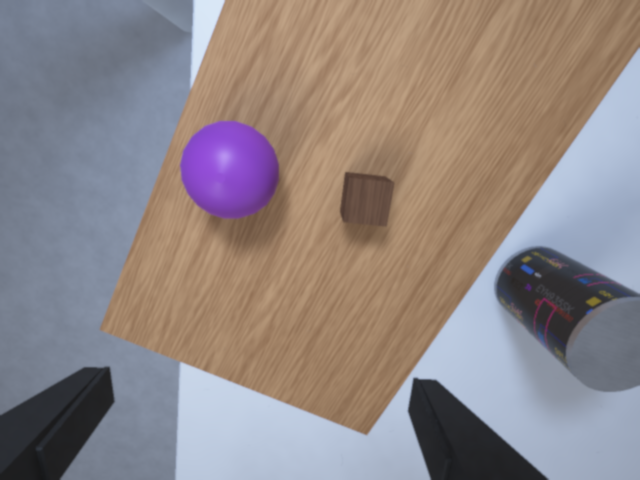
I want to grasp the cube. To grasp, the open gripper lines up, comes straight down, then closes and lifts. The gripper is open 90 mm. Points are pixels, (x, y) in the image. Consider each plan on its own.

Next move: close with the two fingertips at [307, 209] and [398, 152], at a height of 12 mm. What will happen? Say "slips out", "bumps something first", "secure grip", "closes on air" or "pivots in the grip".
slips out

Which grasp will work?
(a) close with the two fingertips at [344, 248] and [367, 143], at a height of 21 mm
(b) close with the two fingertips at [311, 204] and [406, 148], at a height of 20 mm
(a)

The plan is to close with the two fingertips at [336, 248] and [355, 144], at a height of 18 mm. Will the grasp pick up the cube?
Yes.
